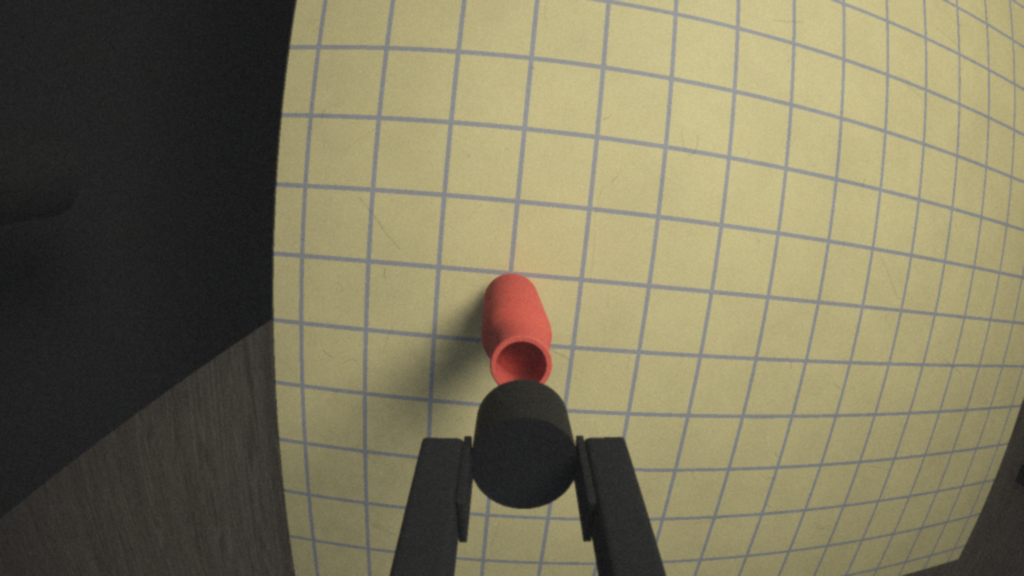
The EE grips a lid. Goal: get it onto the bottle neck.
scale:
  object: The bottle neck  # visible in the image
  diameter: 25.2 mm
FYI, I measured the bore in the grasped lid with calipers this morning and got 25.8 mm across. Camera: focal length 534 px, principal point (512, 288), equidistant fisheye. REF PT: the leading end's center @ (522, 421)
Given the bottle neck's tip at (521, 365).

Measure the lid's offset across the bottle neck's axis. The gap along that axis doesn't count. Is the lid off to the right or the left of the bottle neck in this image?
The left
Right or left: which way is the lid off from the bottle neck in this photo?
It's off to the left.
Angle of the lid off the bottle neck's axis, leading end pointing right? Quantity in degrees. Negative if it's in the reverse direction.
2
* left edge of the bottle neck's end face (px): (491, 369)
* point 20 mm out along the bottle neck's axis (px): (524, 384)
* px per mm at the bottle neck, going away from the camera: 2.3
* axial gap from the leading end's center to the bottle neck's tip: 49.5 mm
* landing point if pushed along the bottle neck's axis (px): (515, 368)
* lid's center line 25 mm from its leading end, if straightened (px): (527, 460)
